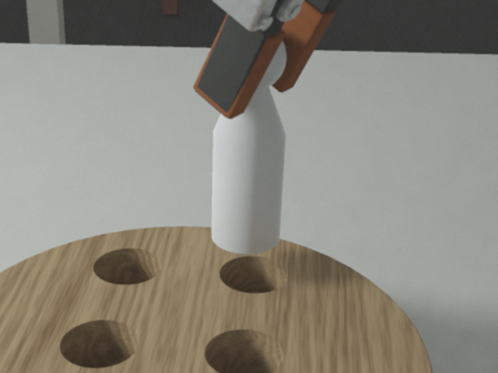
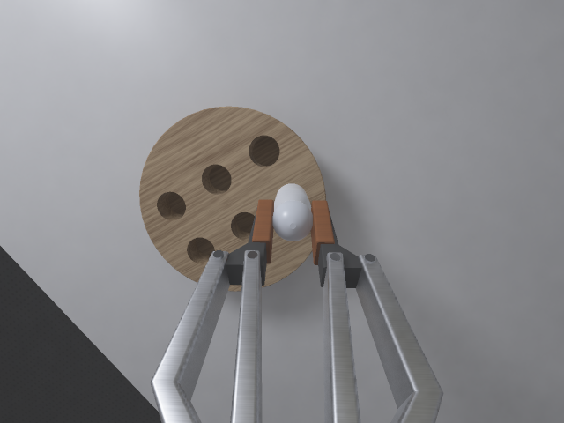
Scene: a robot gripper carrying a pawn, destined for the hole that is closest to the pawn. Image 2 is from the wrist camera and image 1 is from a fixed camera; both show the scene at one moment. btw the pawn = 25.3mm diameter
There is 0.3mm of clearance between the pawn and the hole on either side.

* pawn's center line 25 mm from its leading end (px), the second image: (291, 205)
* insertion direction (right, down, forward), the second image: [0.03, -0.22, 0.98]
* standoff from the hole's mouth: 15.2 mm

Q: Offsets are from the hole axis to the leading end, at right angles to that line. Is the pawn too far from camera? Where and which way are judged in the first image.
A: Yes

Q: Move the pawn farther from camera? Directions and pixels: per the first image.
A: No
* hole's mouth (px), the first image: (253, 274)
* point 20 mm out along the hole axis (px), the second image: (292, 204)

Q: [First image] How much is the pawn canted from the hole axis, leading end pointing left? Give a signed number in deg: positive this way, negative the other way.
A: 0
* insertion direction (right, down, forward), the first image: [-0.03, 0.89, 0.45]
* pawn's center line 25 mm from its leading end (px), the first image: (247, 176)
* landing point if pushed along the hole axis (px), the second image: (291, 196)
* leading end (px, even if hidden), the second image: (291, 199)

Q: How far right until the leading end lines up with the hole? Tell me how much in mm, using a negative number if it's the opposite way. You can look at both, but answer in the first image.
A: 3.5
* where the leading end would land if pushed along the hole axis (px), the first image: (244, 271)
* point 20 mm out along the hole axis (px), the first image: (255, 227)
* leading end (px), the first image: (245, 237)
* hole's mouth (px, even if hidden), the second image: (292, 200)
